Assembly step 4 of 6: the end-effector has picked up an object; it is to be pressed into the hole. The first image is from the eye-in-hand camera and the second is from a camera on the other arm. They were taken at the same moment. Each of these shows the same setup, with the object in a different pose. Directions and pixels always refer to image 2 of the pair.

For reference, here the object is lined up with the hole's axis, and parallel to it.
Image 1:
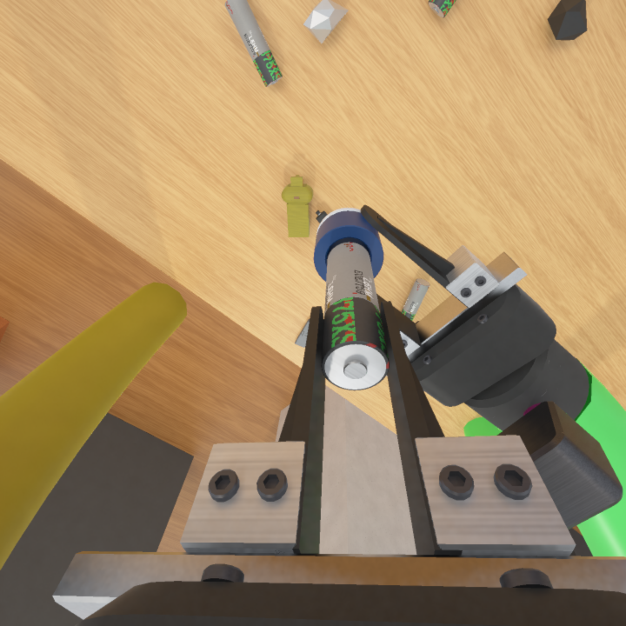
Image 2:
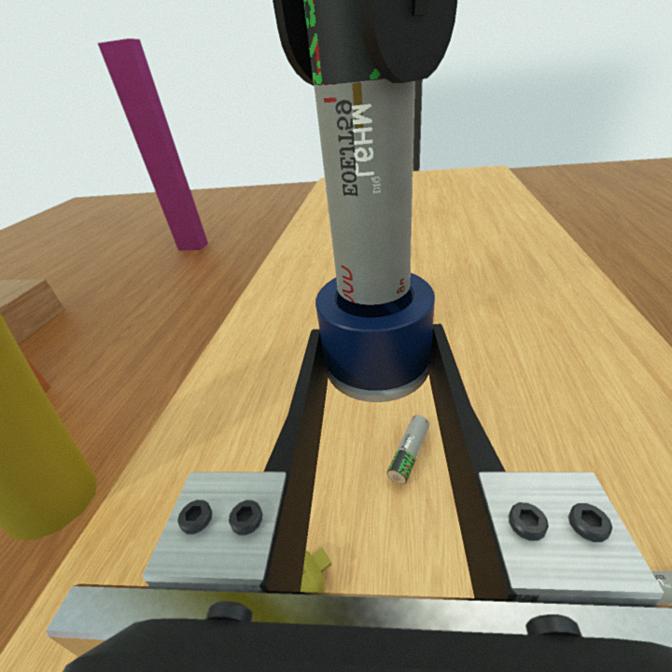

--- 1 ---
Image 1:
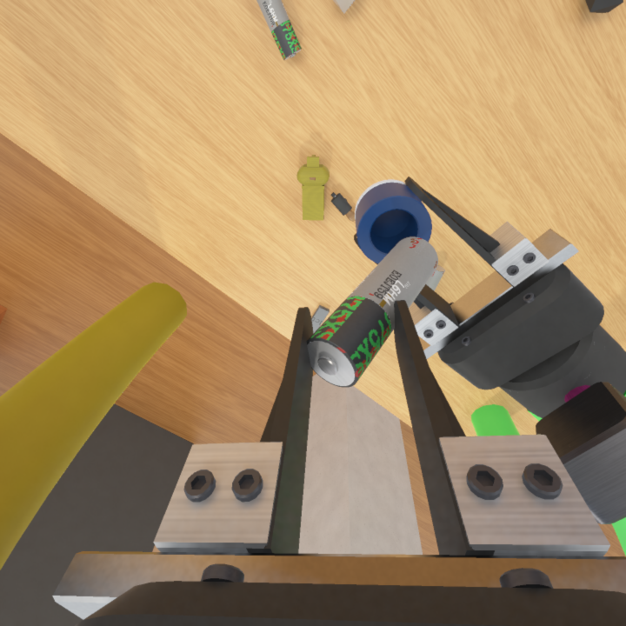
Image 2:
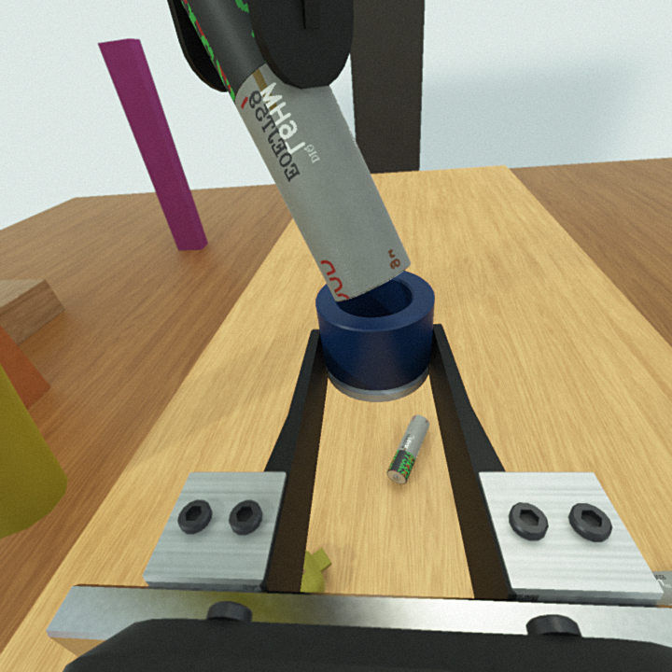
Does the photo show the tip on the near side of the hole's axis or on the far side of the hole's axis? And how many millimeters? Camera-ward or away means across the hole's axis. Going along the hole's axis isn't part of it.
near side, 10.2 mm
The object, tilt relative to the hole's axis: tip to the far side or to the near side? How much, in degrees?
near side, 22°
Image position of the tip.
(373, 283)
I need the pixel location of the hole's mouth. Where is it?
(373, 294)
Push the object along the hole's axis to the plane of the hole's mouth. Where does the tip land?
(374, 317)

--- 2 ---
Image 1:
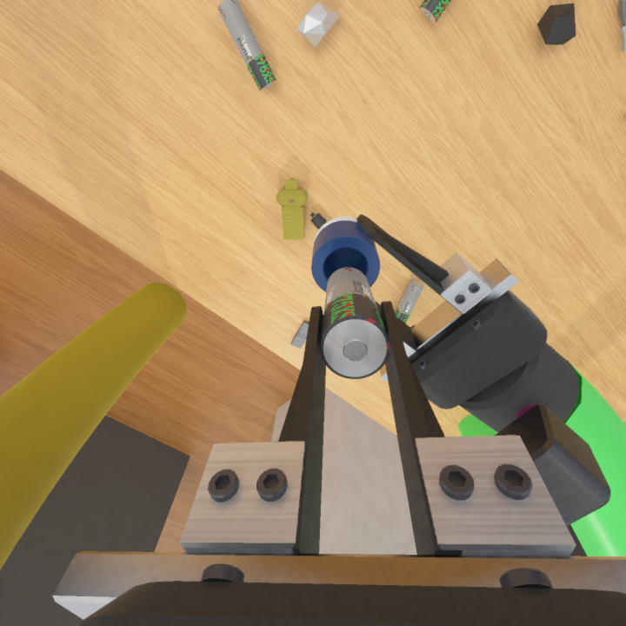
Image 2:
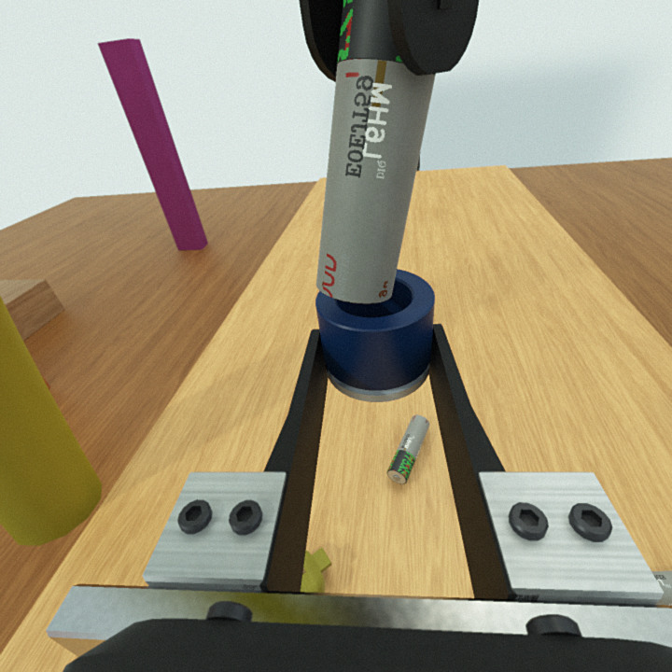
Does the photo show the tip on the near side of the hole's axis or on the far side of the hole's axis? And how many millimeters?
near side, 4.7 mm
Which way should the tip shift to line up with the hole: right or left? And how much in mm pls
right, 4.9 mm
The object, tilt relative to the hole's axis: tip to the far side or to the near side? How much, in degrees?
near side, 11°
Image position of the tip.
(353, 289)
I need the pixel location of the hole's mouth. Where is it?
(373, 294)
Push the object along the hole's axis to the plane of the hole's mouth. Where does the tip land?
(355, 306)

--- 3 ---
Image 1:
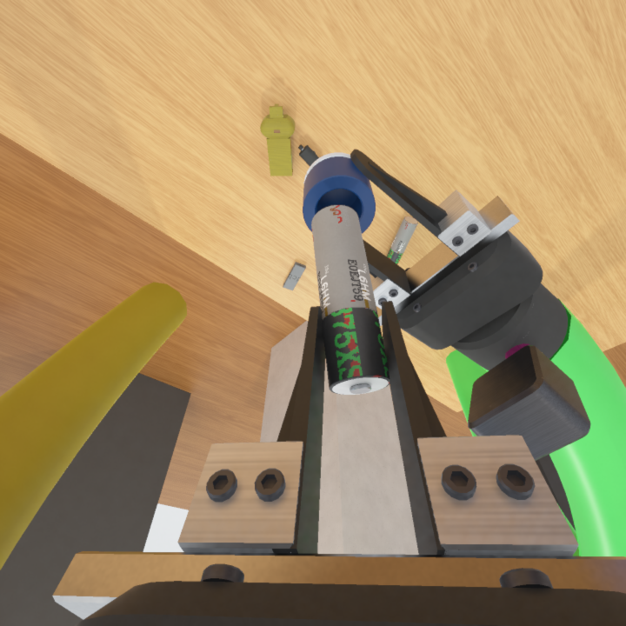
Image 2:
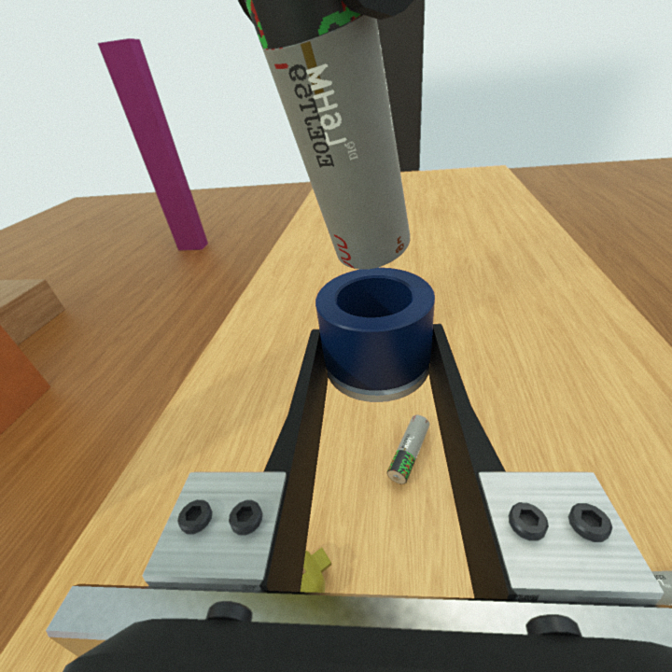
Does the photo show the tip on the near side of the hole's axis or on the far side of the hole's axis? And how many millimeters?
far side, 3.2 mm
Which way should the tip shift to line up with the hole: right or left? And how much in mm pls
left, 0.3 mm
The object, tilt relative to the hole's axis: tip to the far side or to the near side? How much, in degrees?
far side, 13°
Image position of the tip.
(372, 244)
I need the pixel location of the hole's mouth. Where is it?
(373, 294)
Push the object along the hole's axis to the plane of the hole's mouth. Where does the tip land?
(374, 288)

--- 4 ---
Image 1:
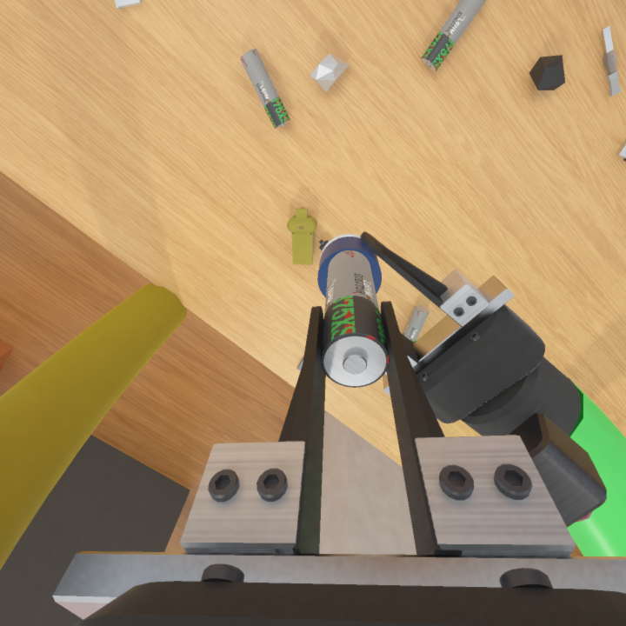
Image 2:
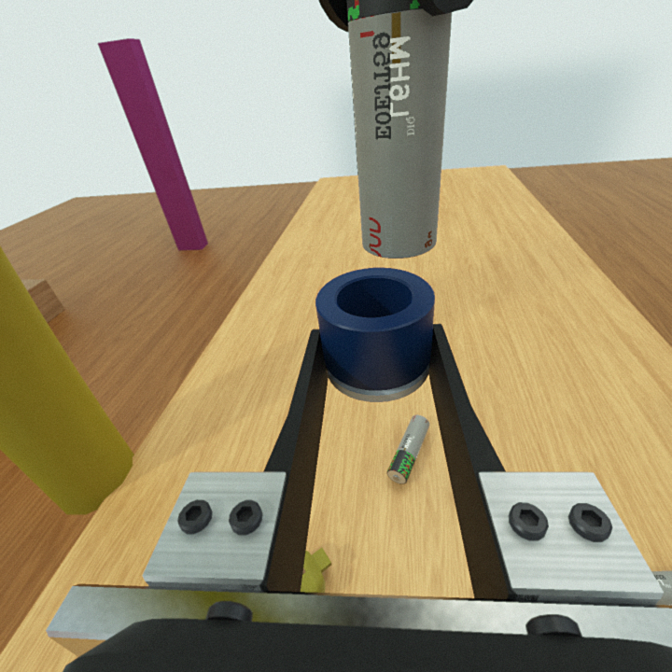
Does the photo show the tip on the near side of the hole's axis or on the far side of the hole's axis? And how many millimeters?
far side, 6.5 mm
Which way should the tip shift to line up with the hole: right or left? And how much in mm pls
left, 6.6 mm
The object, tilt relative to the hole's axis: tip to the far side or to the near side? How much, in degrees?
0°
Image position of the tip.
(398, 243)
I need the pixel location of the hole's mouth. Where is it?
(373, 294)
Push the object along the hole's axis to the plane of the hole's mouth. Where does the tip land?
(398, 281)
